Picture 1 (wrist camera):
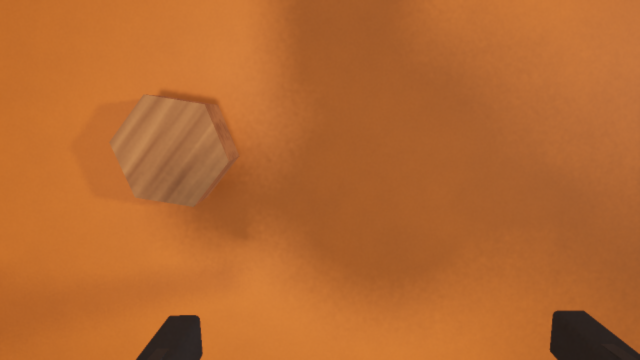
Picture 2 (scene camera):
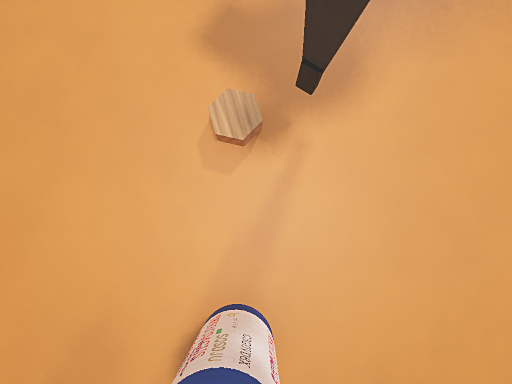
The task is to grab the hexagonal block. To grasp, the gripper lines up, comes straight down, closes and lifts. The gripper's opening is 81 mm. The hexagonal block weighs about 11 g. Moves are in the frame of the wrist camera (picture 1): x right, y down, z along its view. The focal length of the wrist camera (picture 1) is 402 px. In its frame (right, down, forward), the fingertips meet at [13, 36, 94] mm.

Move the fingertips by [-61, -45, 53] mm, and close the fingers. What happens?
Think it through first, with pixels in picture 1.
Open fingertips: [78, 157] and [298, 152]
Their height above the table: 7 mm
Way in: clear.
The fingers overlap it by 10 mm from their tips.
Width at the pads: 39 mm
Once gripped, the pads press on it about 10° from head-on.
Weight: about 11 g
Center of mass: [178, 149], 3 mm horizontally from the middle of where it's gripped
The pads can hold that.
Answer: It's held firmly, and lifts cleanly.
